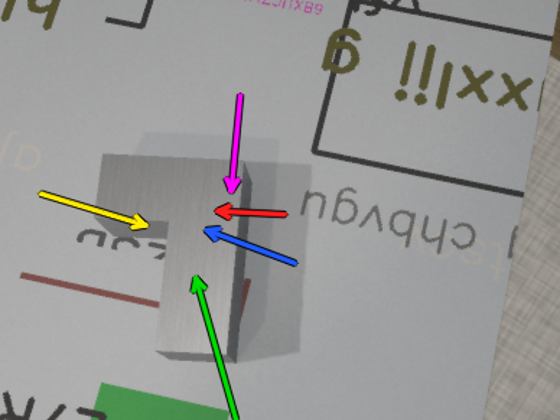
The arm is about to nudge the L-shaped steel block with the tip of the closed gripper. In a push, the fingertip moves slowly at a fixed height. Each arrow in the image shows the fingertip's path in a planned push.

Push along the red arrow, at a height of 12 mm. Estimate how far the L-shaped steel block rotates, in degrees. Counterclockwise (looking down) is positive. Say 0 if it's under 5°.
12
